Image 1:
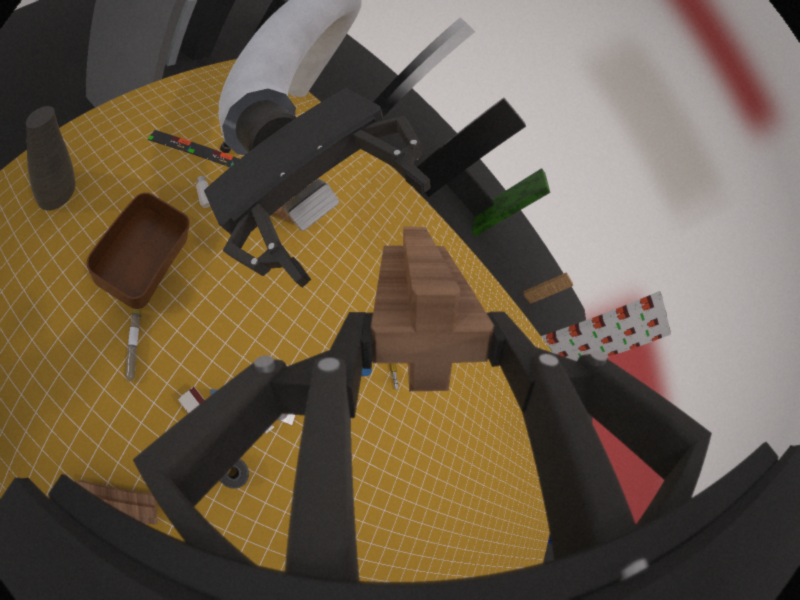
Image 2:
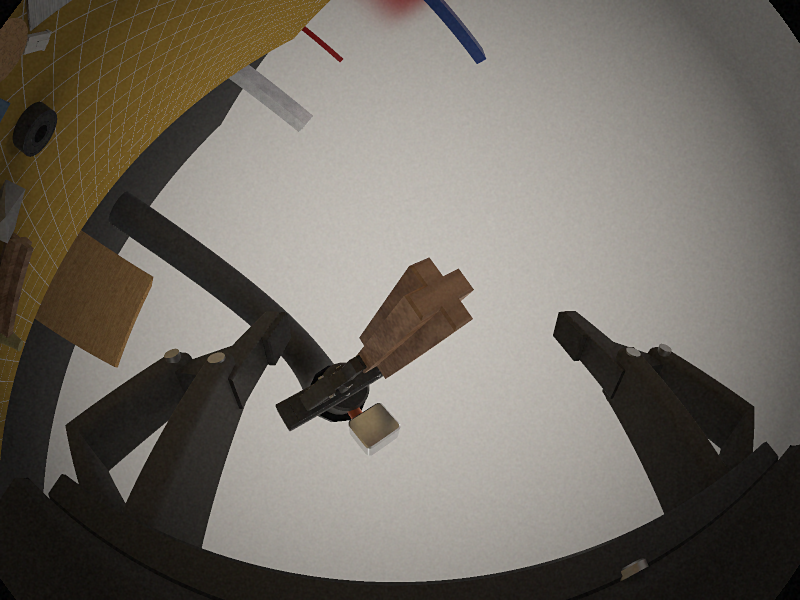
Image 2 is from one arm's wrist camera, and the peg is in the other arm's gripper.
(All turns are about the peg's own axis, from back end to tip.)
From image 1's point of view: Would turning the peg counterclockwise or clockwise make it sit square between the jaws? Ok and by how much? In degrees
0.0 degrees
